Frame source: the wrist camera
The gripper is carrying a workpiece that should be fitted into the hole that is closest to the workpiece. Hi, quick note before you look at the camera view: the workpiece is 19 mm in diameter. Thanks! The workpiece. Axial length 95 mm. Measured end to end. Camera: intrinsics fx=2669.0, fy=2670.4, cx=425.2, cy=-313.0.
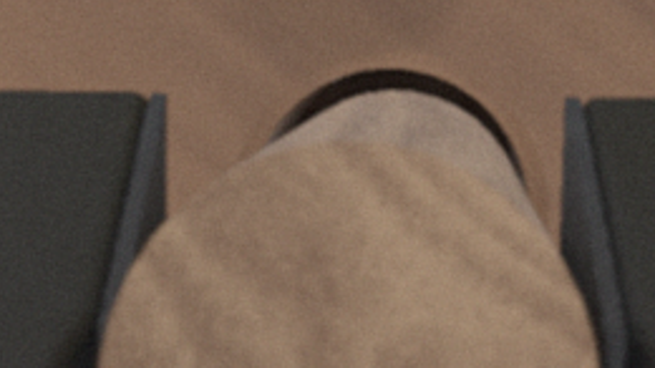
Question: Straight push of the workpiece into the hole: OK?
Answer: Yes. It's lined up and straight, so guide it straight in.
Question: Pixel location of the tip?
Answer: (394, 222)
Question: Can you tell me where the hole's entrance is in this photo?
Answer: (388, 210)
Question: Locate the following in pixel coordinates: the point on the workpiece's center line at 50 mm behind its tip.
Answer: (377, 284)
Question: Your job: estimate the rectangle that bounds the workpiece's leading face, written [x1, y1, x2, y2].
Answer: [265, 91, 523, 354]
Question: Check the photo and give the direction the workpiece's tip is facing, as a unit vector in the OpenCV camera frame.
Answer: [0.01, 0.13, 0.99]
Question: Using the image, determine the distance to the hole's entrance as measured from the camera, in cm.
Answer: 21.6 cm
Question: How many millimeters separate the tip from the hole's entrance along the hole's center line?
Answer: Hard to tell from nearly end-on: probably 12 to 34 mm. A look from the side would help.
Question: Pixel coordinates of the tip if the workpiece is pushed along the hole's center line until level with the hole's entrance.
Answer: (397, 207)
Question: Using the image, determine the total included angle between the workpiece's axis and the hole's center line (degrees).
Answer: 0 deg
